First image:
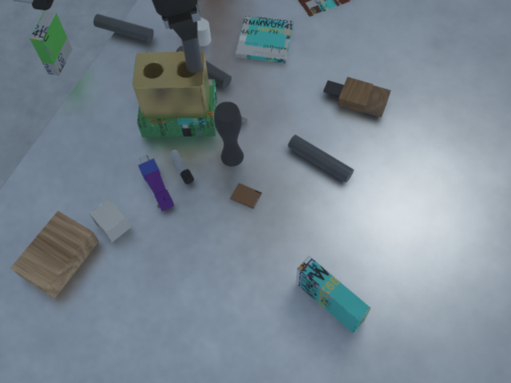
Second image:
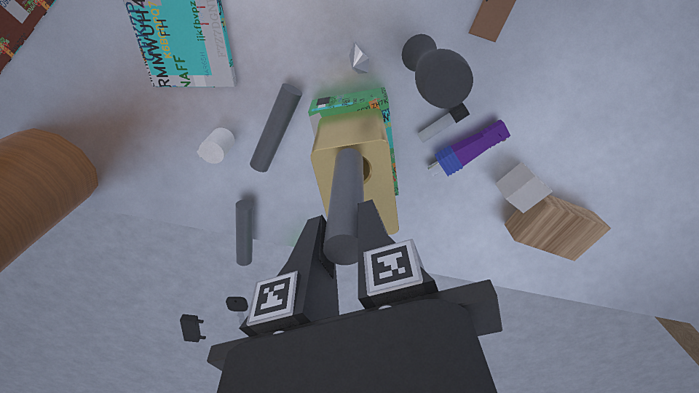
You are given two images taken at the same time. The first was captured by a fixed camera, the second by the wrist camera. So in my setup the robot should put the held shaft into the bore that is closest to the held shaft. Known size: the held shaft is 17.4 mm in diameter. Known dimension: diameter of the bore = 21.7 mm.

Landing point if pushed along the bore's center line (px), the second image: (349, 159)
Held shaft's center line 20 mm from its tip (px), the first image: (192, 54)
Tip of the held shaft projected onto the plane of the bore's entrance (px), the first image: (194, 68)
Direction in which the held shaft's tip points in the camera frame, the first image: [0.03, 0.48, 0.88]
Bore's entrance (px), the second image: (353, 171)
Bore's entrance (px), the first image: (186, 68)
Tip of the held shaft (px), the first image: (194, 66)
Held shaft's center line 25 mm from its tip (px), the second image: (347, 181)
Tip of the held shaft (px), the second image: (349, 160)
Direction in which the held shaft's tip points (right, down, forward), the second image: [0.03, -0.56, 0.83]
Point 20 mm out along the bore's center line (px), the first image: (184, 56)
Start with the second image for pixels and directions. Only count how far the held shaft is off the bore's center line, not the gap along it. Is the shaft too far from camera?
No
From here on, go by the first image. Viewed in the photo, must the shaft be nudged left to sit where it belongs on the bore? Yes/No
Yes
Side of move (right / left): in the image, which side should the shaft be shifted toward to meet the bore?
Left
